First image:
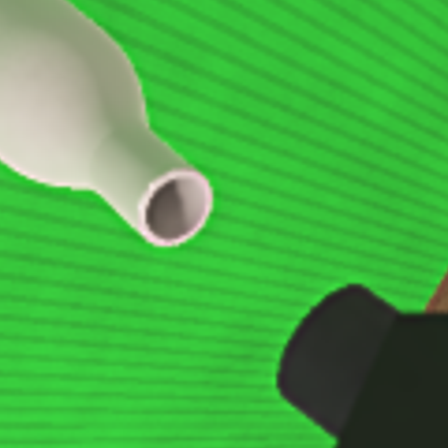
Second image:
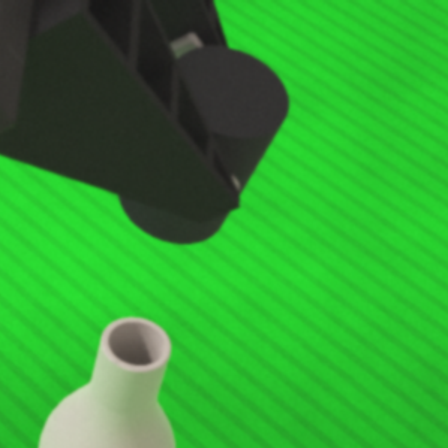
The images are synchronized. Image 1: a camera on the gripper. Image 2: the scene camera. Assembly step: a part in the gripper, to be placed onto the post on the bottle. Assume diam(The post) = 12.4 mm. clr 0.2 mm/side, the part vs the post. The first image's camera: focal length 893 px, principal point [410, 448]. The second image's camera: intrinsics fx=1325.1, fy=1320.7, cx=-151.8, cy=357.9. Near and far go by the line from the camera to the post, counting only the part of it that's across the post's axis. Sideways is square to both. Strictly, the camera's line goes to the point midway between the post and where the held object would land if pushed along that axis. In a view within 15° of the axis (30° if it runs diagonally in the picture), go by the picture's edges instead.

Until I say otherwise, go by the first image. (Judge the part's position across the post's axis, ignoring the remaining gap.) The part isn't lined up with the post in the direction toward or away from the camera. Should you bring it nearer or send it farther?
Farther
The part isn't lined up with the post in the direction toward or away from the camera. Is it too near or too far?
Too near
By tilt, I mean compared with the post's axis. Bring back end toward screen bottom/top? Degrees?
Toward screen bottom, 6°
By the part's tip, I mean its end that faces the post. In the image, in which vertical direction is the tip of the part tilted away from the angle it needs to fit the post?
Down
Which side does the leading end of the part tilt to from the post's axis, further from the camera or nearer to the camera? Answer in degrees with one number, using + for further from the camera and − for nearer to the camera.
-7
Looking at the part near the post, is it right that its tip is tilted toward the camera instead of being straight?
Yes
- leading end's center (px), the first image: [324, 343]
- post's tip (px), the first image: [176, 209]
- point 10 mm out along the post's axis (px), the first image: [215, 244]
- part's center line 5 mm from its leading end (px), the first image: [353, 364]
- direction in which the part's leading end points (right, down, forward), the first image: [-0.76, -0.57, 0.31]
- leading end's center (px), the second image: [171, 201]
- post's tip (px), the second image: [136, 343]
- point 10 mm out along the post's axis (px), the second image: [146, 308]
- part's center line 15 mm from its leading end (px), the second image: [204, 138]
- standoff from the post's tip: 35.4 mm
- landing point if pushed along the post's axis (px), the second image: [134, 338]
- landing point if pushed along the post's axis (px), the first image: [172, 204]
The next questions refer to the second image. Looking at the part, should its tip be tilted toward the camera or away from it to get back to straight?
toward
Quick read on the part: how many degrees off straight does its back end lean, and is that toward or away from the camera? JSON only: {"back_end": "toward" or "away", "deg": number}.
{"back_end": "toward", "deg": 3}
